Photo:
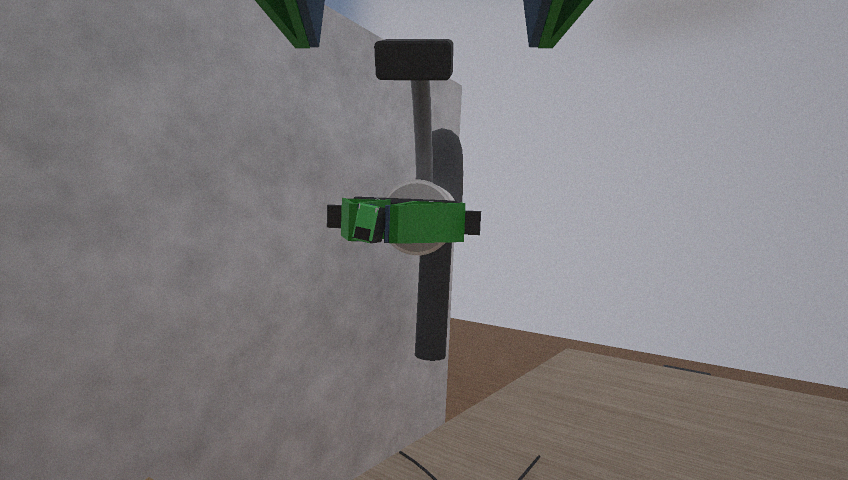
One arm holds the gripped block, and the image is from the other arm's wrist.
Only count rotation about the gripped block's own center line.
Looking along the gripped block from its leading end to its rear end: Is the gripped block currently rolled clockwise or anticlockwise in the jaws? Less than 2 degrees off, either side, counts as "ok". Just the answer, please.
clockwise
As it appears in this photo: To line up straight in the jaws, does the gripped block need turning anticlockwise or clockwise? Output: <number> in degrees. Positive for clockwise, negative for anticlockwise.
-10
